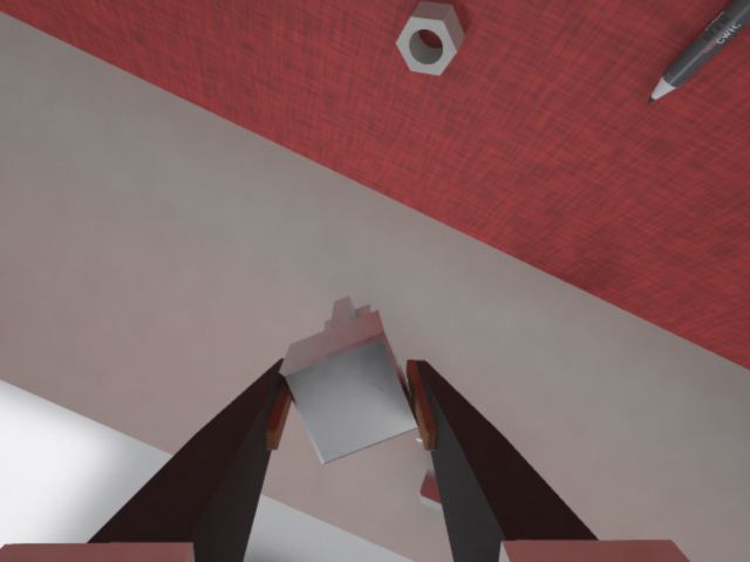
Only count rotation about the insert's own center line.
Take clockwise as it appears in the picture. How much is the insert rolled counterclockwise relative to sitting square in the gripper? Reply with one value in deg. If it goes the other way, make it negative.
23

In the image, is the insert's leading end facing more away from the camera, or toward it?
Away

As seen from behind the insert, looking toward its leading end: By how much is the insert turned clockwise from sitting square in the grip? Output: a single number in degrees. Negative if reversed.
-23

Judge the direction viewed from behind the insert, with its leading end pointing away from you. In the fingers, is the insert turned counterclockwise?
Yes
